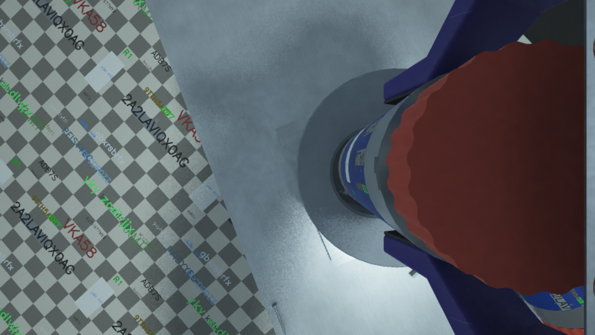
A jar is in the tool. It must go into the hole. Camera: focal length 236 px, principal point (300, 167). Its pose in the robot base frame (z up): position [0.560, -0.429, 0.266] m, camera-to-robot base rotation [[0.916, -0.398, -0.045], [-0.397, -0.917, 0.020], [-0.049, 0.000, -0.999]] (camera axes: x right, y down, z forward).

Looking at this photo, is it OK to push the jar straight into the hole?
Yes. It's lined up and straight, so slide it straight in.

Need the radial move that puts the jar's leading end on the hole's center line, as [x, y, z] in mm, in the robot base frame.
[1.2, -3.8, 0.0]

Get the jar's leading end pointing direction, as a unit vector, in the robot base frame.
[0.00, 0.00, -1.00]

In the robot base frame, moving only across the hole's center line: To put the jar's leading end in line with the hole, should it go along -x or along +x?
+x

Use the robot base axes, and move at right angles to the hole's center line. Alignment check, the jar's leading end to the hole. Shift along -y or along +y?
-y
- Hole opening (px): (376, 172)
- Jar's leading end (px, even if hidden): (377, 167)
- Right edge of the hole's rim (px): (420, 172)
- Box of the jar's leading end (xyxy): [341, 131, 413, 203]
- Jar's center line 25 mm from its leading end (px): (391, 167)
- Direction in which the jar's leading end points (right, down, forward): [0.05, 0.00, 1.00]
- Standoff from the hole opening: 12 mm
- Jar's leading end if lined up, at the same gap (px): (381, 172)
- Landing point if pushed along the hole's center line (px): (372, 167)
